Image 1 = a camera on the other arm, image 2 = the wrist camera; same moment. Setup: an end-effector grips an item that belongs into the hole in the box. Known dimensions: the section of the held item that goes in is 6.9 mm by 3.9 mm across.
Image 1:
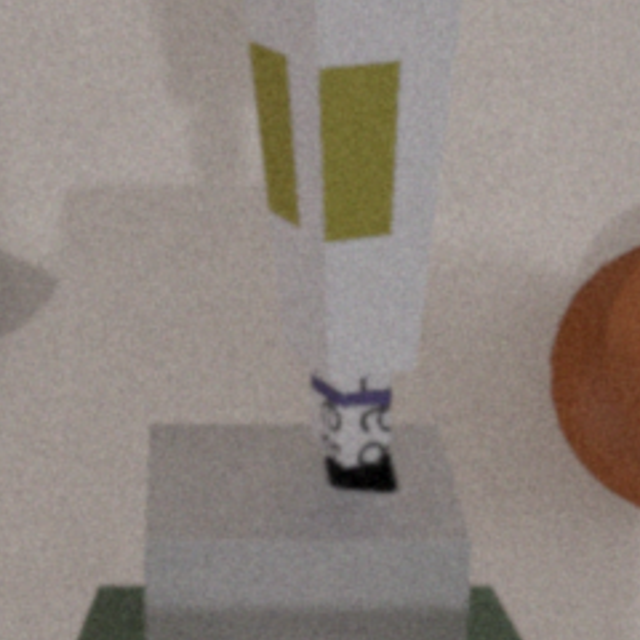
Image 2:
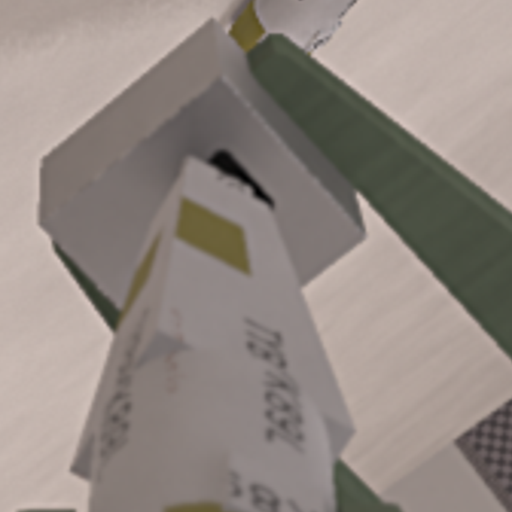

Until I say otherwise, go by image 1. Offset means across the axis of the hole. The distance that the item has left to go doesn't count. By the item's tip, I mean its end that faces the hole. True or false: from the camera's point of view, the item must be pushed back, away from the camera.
False
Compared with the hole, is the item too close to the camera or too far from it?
Too far
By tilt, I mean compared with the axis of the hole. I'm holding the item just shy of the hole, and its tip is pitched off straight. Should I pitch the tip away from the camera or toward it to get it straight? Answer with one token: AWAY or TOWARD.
AWAY
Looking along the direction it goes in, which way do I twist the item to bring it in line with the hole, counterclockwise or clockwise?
Twist it 20.2° clockwise.
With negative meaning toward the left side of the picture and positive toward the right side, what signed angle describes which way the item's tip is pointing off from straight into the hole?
+1.6°
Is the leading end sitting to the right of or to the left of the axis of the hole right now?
left
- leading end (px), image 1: [348, 454]
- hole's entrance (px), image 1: [360, 471]
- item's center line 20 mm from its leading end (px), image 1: [348, 184]
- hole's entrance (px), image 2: [230, 192]
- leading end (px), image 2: [209, 183]
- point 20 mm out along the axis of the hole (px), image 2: [243, 285]
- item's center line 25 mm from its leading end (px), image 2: [210, 298]
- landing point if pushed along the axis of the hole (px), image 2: [209, 181]
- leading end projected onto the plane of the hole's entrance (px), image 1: [348, 460]
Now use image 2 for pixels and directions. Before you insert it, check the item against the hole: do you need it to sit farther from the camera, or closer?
Farther
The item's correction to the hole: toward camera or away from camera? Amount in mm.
Away from camera, 1.4 mm.
